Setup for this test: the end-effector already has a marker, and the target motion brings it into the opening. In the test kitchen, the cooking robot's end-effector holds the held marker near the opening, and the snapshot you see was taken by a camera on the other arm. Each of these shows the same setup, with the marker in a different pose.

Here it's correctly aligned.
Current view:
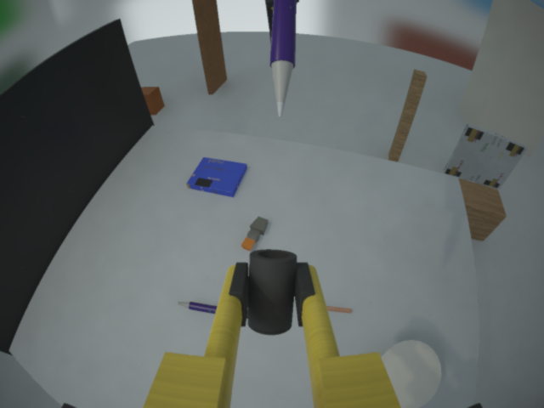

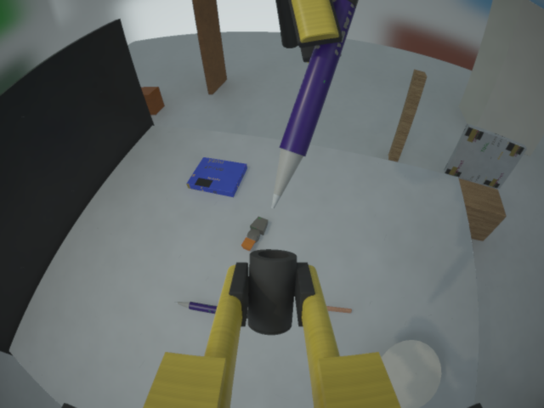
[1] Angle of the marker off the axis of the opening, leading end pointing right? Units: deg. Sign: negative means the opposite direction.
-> -16
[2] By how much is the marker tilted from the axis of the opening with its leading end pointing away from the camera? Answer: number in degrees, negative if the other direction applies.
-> 9
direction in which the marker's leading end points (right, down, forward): [-0.32, 0.92, 0.21]

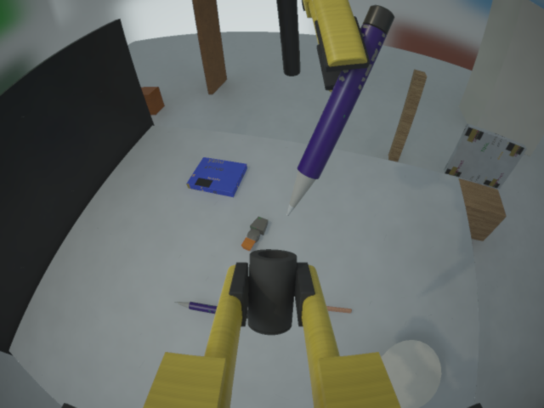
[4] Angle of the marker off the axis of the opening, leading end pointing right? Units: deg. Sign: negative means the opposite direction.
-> -20
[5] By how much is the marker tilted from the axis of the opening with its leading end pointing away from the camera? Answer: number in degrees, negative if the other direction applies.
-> 25
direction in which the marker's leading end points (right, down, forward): [-0.36, 0.81, 0.46]

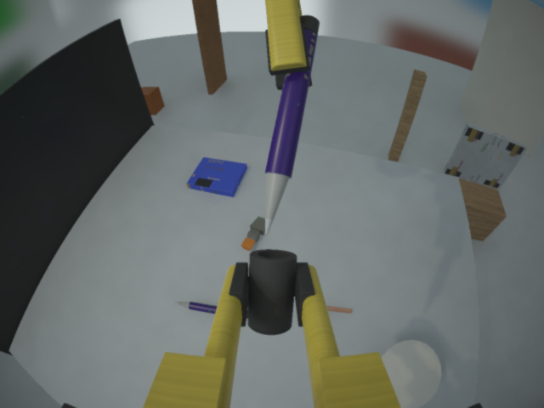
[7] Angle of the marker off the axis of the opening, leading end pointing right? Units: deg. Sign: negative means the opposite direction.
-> -9
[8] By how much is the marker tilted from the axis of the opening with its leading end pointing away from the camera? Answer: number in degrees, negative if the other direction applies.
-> -4
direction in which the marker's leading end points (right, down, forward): [-0.20, 0.98, -0.01]

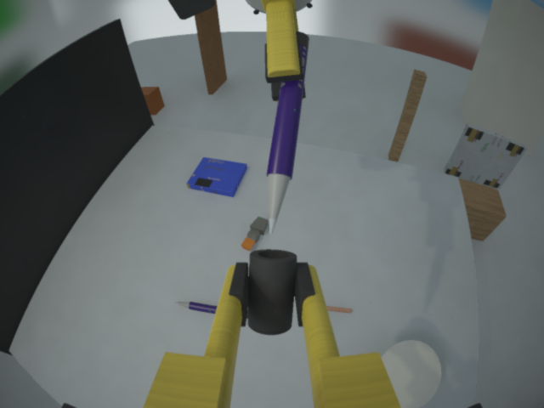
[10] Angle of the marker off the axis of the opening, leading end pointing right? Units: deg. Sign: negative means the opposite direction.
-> -6
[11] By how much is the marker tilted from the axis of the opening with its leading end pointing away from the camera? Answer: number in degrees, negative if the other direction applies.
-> -11
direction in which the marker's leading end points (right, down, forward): [-0.15, 0.98, -0.14]

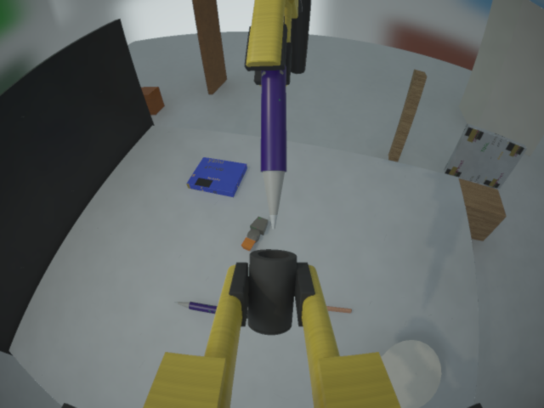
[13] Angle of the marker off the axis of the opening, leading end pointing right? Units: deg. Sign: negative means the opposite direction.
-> 3
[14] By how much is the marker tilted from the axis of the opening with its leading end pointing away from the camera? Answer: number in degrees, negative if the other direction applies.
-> -2
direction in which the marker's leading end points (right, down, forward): [0.00, 1.00, 0.02]

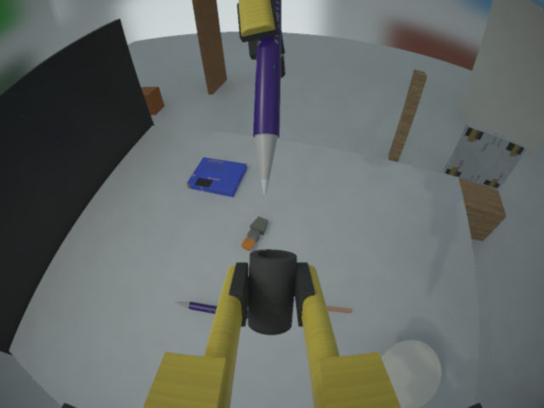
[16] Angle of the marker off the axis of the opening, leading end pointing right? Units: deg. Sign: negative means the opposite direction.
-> 1
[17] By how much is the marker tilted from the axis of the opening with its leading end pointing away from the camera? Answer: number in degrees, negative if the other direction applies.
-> -1
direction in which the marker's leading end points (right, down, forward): [-0.02, 1.00, 0.03]
